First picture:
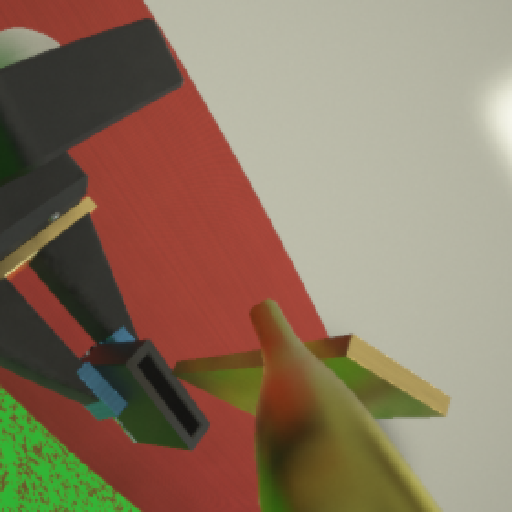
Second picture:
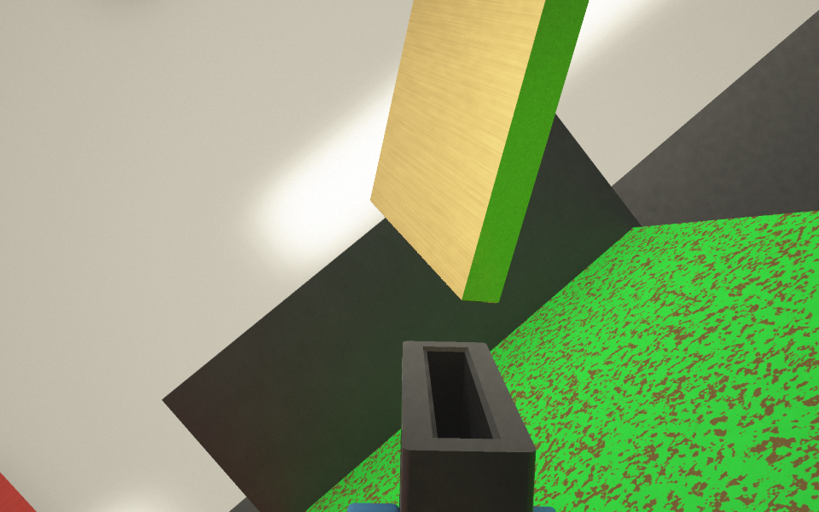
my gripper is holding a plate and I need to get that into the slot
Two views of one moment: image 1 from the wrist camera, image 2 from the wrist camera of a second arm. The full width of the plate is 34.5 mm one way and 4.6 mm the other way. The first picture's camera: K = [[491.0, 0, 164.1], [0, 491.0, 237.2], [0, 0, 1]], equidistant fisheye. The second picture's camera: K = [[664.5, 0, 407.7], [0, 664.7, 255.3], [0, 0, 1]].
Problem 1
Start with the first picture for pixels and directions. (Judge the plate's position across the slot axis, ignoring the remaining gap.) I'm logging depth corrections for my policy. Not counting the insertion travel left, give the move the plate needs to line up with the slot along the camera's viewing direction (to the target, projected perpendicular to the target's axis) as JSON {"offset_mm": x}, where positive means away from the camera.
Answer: {"offset_mm": -4}
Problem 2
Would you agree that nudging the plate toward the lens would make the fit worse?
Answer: No
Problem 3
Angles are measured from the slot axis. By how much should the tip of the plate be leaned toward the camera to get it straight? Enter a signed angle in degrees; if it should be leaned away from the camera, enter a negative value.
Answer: 17°
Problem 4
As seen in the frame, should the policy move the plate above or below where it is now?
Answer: Below
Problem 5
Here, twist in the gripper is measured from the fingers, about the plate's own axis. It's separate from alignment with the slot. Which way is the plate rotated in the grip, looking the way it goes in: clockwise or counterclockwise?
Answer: counterclockwise
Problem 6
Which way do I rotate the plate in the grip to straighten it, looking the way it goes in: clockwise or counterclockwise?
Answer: clockwise
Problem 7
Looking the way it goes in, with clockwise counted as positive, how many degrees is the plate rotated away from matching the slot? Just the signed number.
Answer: -21
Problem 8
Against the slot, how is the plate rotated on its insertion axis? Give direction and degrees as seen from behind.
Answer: Anticlockwise 21°
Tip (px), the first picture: [216, 389]
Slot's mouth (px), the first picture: [171, 397]
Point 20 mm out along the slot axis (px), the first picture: [212, 397]
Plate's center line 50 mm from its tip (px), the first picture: [316, 386]
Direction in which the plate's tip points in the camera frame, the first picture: [-0.40, 0.28, 0.87]
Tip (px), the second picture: [423, 244]
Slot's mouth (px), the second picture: [453, 383]
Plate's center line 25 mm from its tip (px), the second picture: [472, 50]
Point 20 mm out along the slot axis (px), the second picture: [458, 234]
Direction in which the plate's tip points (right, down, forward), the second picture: [-0.23, 0.92, 0.32]
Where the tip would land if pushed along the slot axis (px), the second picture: [420, 380]
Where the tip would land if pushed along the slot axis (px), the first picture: [179, 389]
